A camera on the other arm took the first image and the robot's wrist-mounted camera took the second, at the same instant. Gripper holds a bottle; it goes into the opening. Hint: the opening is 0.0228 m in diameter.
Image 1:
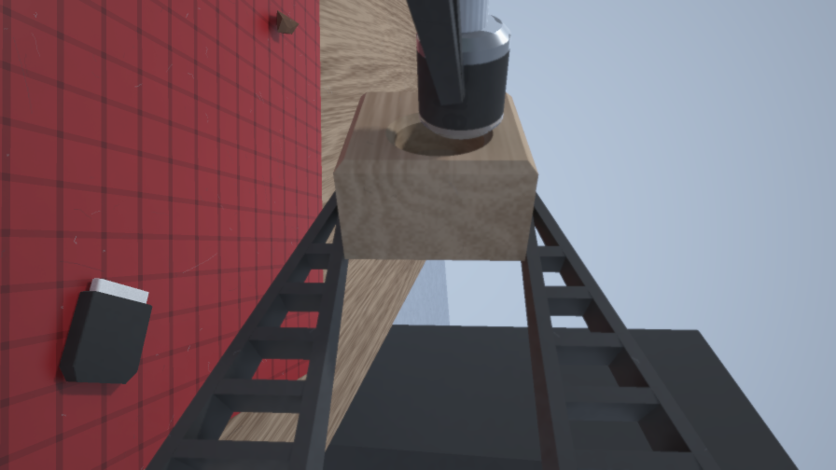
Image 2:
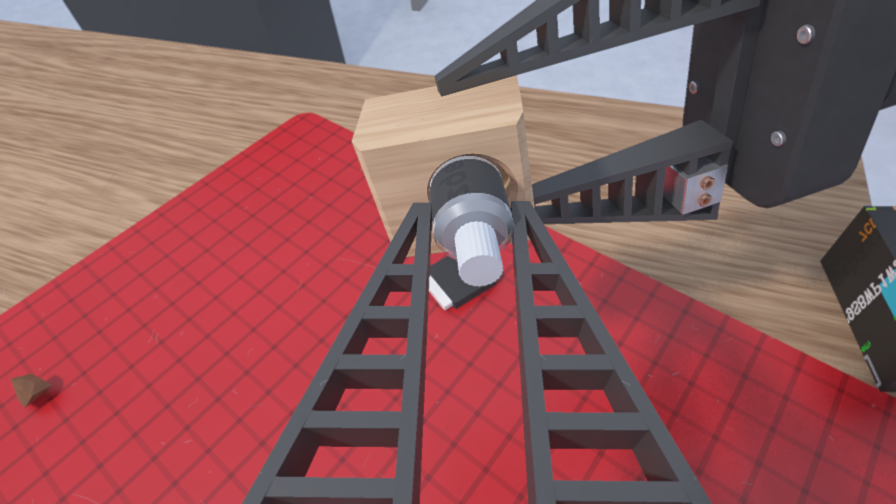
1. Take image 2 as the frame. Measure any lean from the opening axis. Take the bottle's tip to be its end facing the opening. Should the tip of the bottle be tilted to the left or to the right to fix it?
The tip should be tilted to the right.
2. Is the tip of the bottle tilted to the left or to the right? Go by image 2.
The tip is tilted to the left.
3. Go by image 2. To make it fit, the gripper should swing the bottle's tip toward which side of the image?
Right
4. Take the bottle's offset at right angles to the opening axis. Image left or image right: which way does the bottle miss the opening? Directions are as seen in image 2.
Image left
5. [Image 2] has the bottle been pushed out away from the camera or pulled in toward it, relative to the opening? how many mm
pulled in toward the camera, 5 mm
